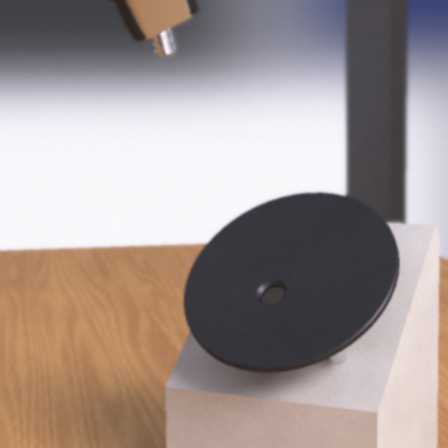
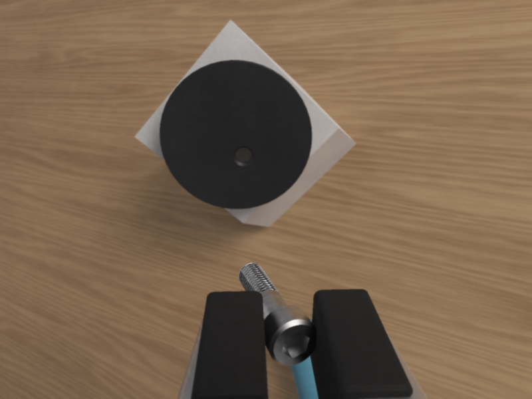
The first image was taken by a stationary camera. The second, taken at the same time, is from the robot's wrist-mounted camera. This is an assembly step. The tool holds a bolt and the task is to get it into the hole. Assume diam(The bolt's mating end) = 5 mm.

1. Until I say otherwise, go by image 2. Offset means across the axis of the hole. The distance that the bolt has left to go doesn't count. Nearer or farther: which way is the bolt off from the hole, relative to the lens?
Nearer

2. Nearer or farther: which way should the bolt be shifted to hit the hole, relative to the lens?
Farther

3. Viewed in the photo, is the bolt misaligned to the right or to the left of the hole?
Right

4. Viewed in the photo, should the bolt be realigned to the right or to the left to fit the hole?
Left

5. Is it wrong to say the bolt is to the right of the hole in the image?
No

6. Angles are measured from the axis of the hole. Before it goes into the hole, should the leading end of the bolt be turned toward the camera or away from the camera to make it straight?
toward

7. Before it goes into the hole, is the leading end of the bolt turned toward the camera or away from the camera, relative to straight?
away

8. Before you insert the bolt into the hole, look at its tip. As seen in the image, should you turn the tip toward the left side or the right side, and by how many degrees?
The right side, 16 degrees

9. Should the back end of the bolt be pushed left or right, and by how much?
Left, 16°
